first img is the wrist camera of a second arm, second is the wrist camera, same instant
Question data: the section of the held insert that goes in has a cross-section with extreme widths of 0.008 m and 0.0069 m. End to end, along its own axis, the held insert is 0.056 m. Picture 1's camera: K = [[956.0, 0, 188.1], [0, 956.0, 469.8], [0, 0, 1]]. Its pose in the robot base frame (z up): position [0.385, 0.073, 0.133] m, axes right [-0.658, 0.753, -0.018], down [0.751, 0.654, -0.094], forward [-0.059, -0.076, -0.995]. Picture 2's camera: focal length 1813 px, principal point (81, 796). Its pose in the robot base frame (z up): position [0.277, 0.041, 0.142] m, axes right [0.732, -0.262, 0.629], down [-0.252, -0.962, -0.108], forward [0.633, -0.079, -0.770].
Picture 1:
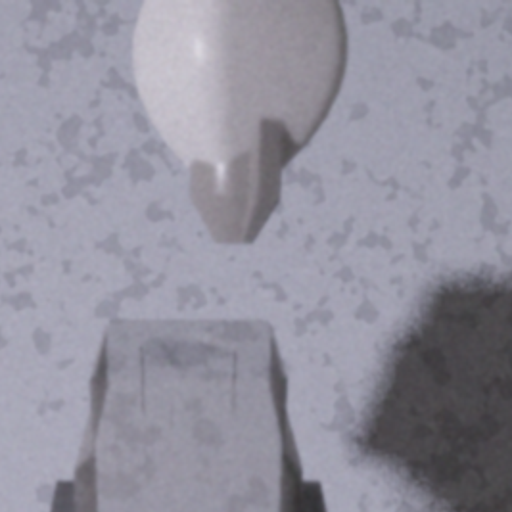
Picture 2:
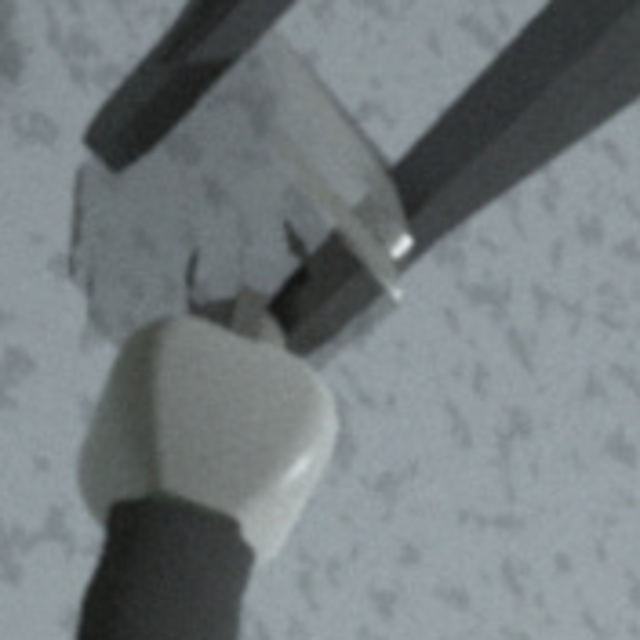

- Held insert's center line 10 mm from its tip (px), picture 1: (237, 104)
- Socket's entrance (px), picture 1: (188, 346)
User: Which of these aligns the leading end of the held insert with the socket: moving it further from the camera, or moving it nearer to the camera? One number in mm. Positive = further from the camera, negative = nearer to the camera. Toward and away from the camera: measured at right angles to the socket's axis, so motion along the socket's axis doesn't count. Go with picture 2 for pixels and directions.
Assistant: 3.8
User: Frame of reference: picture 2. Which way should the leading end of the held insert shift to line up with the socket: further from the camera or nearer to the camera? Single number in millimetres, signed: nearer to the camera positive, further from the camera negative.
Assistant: -3.8
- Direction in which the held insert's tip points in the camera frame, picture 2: [0.20, -0.74, 0.64]
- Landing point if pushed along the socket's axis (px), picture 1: (231, 352)
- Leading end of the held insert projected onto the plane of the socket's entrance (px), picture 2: (231, 258)
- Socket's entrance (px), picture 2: (243, 310)
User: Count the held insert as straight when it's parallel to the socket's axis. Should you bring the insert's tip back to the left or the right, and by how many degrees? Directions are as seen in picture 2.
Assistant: The left, 11.0°
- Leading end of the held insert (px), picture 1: (233, 243)
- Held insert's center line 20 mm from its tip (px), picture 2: (186, 515)
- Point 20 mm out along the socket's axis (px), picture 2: (258, 458)
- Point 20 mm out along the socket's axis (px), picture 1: (188, 81)
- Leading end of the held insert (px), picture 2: (236, 316)
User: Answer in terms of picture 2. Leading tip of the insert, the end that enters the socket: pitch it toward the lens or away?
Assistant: Away
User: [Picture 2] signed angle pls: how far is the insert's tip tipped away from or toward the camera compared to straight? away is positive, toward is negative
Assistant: -6.5°
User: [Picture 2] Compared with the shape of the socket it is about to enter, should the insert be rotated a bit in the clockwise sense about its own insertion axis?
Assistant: Yes
